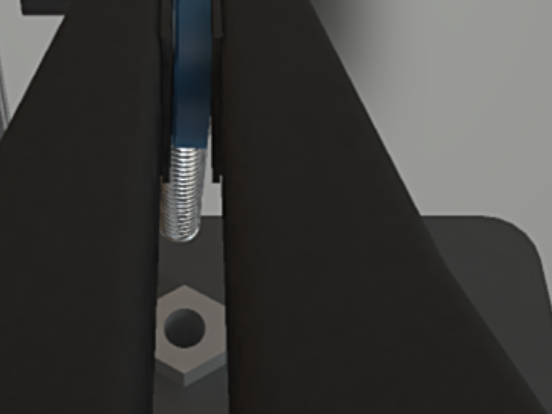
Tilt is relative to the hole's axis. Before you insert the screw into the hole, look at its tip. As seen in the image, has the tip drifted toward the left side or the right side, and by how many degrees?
The left side, 2 degrees
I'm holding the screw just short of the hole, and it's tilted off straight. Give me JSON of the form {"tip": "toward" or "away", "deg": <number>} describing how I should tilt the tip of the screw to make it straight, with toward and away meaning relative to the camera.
{"tip": "toward", "deg": 7}
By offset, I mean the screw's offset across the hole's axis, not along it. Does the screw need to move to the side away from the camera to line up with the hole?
Yes
